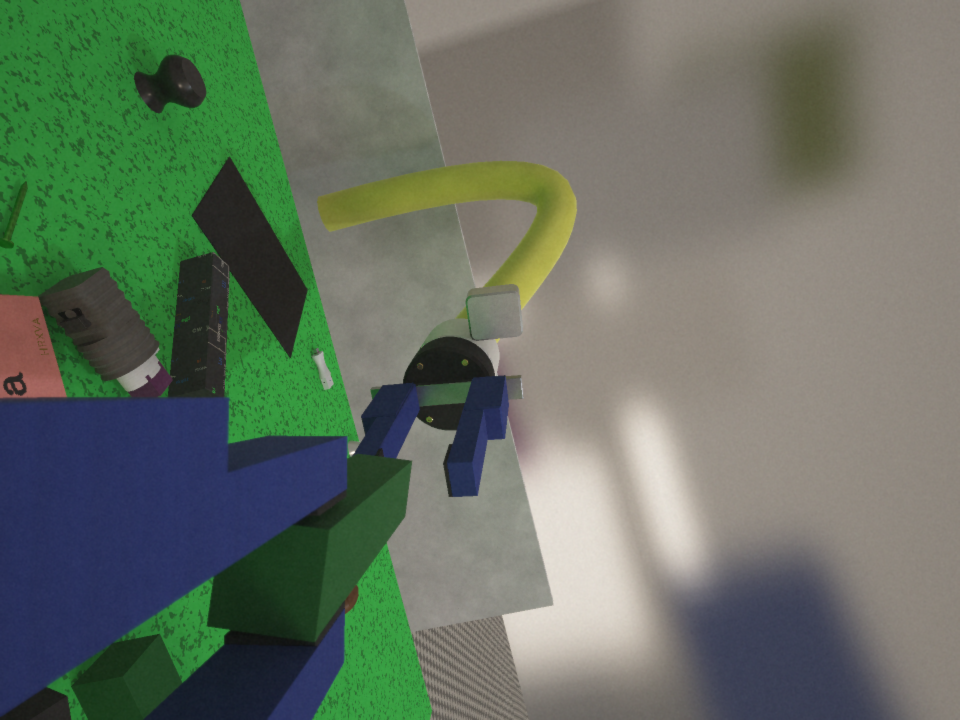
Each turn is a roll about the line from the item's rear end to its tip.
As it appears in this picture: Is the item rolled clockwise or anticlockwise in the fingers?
clockwise
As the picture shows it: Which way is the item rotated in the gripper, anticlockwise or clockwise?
clockwise
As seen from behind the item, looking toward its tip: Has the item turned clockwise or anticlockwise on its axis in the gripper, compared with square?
clockwise
